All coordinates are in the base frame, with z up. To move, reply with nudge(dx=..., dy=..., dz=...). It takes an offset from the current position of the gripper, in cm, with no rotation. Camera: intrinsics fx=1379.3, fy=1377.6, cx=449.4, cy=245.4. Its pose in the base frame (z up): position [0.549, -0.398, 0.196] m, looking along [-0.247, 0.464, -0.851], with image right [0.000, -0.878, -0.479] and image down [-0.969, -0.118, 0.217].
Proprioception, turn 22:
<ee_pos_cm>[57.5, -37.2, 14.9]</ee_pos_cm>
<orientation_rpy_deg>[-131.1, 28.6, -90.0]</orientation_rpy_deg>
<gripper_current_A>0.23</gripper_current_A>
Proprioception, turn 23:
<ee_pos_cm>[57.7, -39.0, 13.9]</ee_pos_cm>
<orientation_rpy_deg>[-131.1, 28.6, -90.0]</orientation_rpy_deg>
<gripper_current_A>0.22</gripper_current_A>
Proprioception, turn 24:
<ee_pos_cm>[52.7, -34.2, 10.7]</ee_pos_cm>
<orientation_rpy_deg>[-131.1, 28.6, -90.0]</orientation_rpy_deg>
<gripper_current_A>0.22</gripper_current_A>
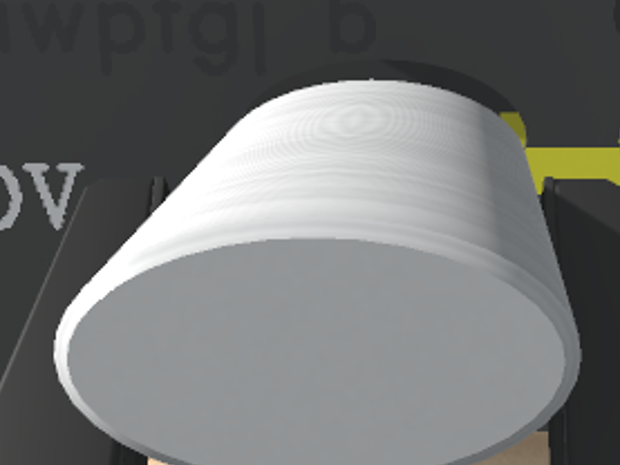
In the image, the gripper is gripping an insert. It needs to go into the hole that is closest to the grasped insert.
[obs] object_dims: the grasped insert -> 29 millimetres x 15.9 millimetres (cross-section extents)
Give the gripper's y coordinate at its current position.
-34.2 cm
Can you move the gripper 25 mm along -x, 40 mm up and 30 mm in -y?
nudge(dx=-2.5, dy=-3.0, dz=4.0)
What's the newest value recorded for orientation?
[-131.1, 28.6, -90.0]
